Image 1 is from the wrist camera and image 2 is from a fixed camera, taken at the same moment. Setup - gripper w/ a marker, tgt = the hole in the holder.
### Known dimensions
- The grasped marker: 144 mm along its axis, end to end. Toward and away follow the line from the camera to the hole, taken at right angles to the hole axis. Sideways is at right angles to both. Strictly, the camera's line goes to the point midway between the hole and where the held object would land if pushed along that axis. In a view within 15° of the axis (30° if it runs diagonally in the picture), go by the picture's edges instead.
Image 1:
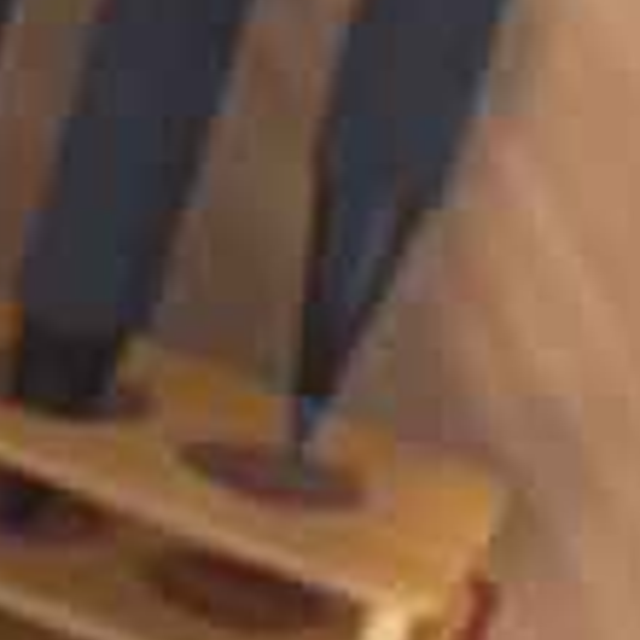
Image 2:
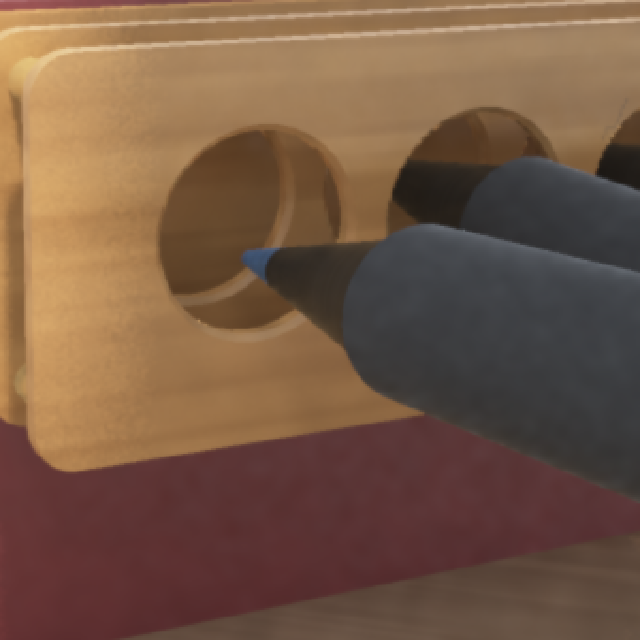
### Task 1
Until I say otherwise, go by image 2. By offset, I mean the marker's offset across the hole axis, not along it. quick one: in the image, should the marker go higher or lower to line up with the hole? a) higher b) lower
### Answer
a
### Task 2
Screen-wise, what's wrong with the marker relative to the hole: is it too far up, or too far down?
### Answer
It's too far down on the screen.
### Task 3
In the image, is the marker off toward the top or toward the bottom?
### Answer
Bottom
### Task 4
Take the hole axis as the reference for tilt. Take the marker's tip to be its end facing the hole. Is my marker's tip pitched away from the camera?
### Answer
Yes.
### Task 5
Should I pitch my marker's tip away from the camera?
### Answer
No.
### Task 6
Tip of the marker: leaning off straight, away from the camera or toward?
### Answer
Away
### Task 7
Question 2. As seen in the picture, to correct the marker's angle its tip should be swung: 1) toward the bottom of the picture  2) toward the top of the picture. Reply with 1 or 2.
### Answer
2
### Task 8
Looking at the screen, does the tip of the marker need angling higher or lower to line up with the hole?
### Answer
Higher
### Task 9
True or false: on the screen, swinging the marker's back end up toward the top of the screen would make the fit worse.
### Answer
True
